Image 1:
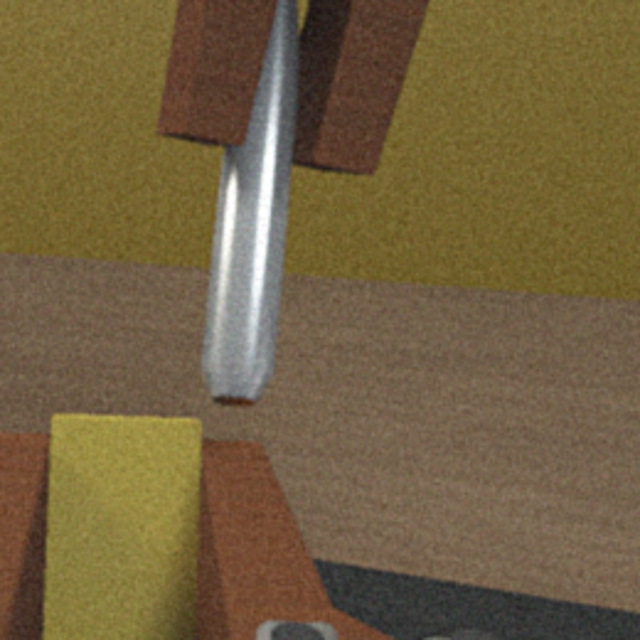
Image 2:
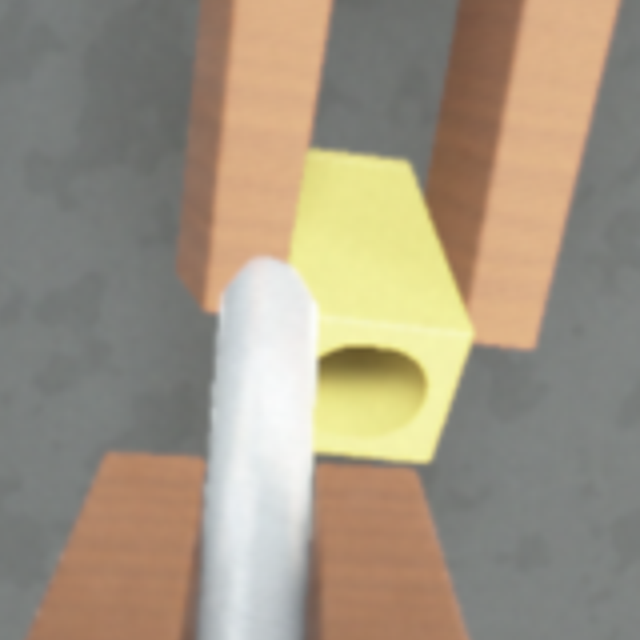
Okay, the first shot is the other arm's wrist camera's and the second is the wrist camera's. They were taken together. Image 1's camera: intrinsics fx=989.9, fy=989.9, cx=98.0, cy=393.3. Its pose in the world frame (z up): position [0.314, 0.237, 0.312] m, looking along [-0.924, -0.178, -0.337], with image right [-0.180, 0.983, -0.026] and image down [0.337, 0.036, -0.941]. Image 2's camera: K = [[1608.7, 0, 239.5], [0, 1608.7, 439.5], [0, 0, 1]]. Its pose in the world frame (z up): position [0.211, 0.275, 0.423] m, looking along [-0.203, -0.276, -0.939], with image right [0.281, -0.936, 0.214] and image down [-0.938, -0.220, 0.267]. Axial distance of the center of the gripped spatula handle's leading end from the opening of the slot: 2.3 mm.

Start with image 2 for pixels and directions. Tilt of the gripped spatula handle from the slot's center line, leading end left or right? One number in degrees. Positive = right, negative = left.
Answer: 11

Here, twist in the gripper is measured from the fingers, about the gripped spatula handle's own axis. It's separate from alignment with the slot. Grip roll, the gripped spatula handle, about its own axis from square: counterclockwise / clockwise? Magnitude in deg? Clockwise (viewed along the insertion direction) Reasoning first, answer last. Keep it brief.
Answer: Across its leading end, its midline runs from (244, 266) to (295, 284)
Square in the fingers, that would run from (242, 273) to (298, 276)
So it's rolled about 23° clockwise
=> Clockwise, 23°

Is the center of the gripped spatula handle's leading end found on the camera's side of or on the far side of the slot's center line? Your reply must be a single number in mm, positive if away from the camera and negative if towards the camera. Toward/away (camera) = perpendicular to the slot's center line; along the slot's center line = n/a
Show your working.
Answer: Image 2: leading end at (270, 275), slot at (362, 391)
Image 1: leading end at (234, 401), slot at (126, 418)
Let g be the gap along the axis, d the offset away from image 2's camera, and s the offset to the right in image 2
s ≈ -6.4 mm
In image 2 it looks -13.6 mm out along the axis: 0.61 g + 0.79 d + 0.02 s = -13.6
In image 1 it looks 2.6 mm out along the axis: 1.0 g - 0.02 d + 0.01 s = 2.6
Solving: g = 2.3 mm, d = -18.8 mm
=> -18.8

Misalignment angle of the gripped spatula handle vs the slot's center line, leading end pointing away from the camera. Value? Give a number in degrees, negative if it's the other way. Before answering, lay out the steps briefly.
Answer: Leading end at (270, 275)
30 mm back along its center line: (257, 522)
If it were straight, that would be at (310, 461)
The difference has a component of 56.2 px away from the camera
At about 8.8 px/mm, that's 56.2 / 8.8 = 6.4 mm
Its tail end leans asin(6.4 / 30) = 12° that way, so its leading end points towards the camera
=> -12

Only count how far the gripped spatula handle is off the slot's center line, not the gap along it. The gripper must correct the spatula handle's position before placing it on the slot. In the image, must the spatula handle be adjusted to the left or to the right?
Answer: To the right

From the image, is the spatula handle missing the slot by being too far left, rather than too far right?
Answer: Yes

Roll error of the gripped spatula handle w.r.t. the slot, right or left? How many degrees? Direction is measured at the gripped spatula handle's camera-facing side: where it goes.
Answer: Right, 13°
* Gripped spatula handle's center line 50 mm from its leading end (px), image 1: (265, 72)
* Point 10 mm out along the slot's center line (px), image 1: (129, 348)
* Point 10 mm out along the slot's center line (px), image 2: (377, 448)
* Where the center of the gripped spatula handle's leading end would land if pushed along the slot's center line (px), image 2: (268, 263)
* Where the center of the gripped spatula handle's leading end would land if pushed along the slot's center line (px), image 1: (233, 419)
